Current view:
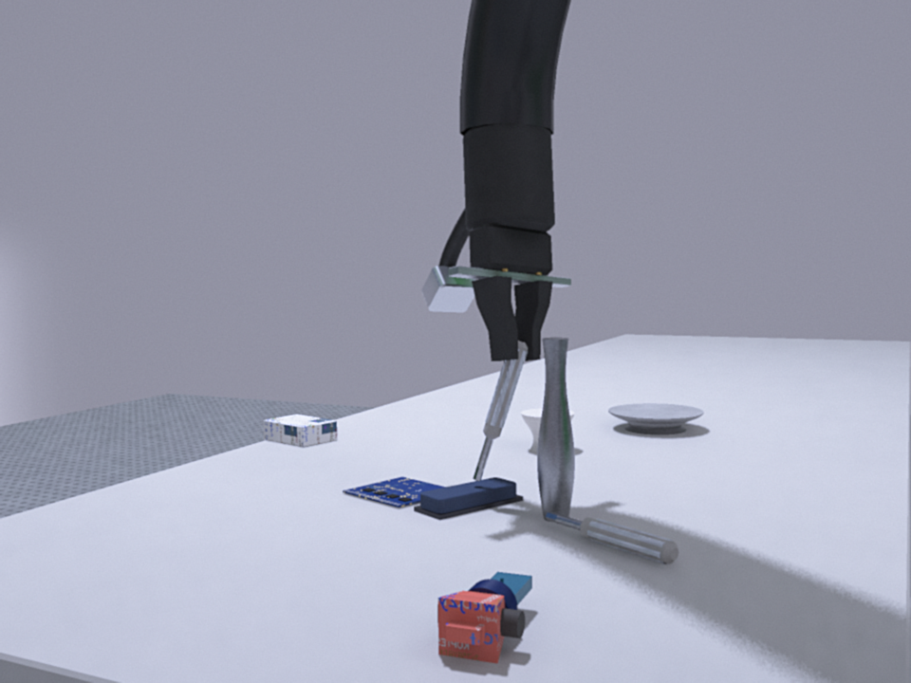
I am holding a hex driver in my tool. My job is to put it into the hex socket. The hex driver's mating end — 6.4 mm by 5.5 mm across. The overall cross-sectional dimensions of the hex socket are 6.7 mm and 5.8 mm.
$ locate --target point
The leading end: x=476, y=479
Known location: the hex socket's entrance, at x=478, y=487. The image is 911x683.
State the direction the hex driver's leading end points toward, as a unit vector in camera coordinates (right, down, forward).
[-0.30, 0.95, 0.08]
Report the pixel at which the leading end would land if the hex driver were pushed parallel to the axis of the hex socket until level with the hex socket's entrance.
x=476, y=486
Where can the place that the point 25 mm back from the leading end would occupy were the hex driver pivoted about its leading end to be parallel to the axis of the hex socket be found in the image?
x=476, y=446
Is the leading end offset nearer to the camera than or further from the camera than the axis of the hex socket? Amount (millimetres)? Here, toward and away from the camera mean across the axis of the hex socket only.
Can't tell exactly from this view: somewhere between 9.0 mm nearer and 4.0 mm further. A closer look or another angle would help.
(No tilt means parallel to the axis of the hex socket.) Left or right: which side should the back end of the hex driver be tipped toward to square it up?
Left
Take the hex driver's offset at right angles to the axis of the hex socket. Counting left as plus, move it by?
-1.2 mm
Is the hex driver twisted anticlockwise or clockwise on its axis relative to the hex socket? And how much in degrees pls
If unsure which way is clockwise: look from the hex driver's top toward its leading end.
Unclear from this view: somewhere between 6 degrees clockwise and 47 degrees anticlockwise. I'd look again from closer, or from another side.
